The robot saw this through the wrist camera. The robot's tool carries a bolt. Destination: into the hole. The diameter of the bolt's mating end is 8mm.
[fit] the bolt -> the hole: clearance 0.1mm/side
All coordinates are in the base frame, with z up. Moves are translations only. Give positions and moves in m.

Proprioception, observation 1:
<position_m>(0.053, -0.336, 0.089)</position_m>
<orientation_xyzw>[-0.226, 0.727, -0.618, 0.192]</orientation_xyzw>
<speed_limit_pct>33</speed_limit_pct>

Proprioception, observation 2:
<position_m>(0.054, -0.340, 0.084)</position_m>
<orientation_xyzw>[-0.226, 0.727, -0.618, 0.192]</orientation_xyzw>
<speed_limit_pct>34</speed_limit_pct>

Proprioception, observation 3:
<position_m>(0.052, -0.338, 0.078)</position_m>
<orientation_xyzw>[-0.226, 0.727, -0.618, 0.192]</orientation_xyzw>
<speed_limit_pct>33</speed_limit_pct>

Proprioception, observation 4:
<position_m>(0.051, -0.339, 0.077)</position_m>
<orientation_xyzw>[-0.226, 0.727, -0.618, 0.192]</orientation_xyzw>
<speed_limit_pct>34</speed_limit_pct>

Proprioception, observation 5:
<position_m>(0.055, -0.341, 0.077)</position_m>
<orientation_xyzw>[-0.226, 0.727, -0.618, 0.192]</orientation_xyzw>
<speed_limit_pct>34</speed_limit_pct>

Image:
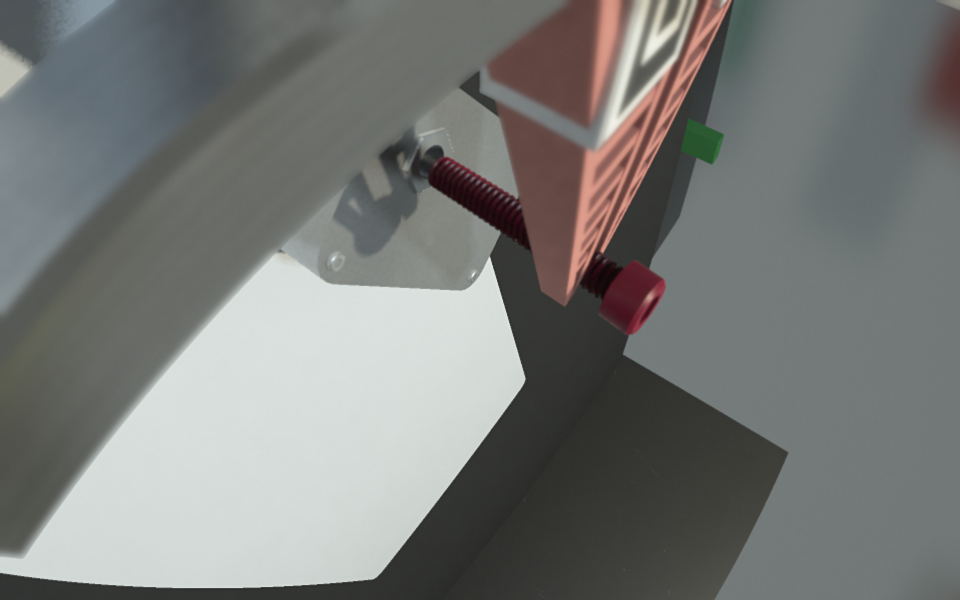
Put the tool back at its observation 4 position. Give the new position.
(0.051, -0.339, 0.077)

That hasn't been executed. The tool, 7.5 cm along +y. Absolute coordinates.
(0.055, -0.266, 0.077)
